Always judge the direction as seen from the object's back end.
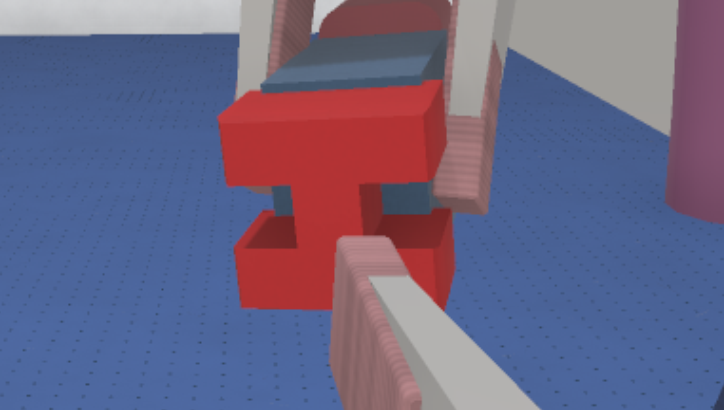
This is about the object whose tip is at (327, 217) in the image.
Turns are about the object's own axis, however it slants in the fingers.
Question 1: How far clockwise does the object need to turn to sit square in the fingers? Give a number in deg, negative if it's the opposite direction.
-5.6
